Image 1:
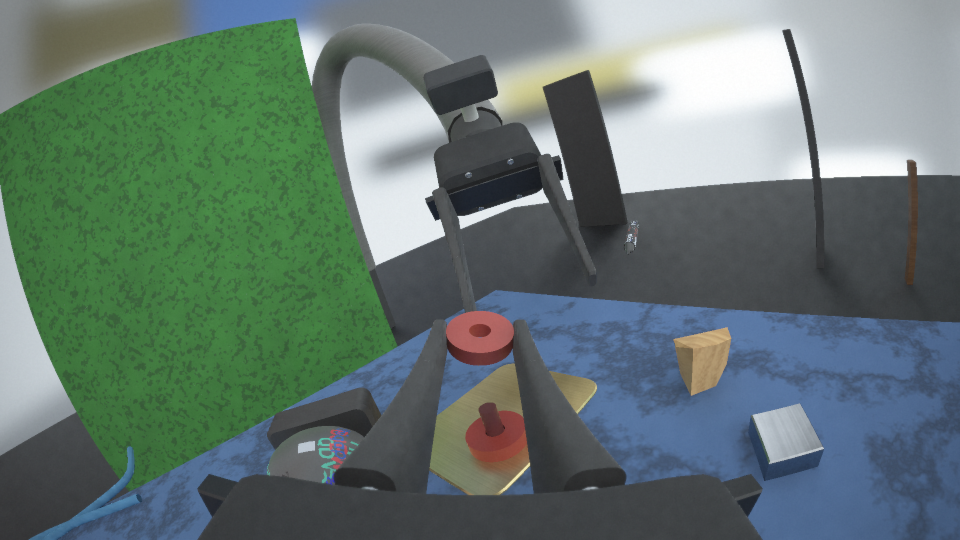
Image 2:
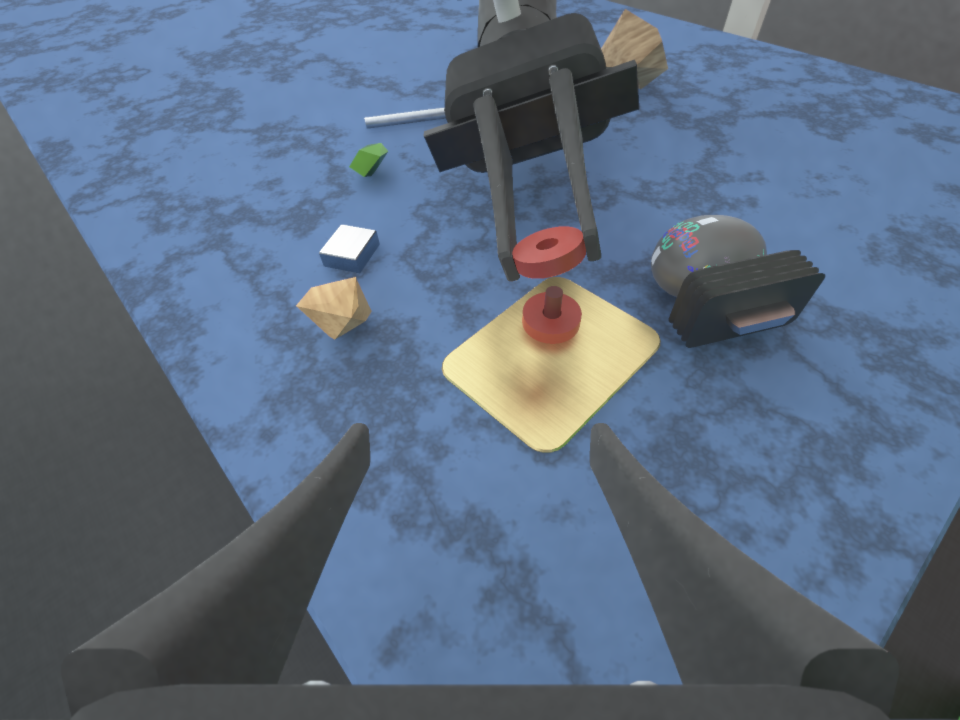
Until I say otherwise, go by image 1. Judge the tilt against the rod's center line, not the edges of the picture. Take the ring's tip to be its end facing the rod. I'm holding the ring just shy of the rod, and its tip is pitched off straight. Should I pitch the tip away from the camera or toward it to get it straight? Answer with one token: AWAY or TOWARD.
TOWARD
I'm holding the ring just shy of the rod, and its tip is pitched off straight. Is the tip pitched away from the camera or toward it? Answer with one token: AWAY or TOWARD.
AWAY
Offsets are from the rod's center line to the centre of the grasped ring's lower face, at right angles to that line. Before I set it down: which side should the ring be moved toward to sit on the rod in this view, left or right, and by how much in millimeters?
Left, 6.0 millimeters
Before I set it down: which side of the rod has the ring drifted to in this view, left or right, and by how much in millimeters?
Right, 6.0 millimeters
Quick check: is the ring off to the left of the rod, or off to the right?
It's off to the right.
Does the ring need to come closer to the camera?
Yes.
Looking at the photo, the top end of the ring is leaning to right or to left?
right
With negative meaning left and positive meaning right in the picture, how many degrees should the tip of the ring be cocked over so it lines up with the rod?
13°
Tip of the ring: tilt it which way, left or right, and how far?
13° to the right
